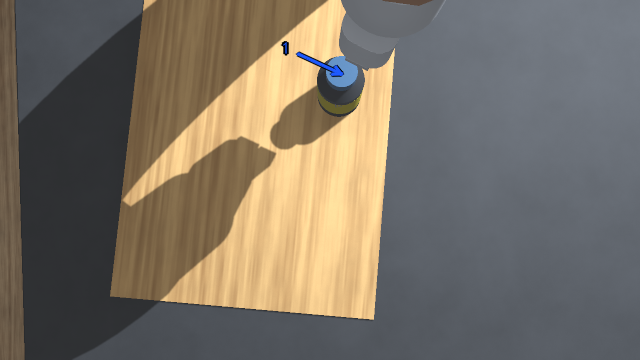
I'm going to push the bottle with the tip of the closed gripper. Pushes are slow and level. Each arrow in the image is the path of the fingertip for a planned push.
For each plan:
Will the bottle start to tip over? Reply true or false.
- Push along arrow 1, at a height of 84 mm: true
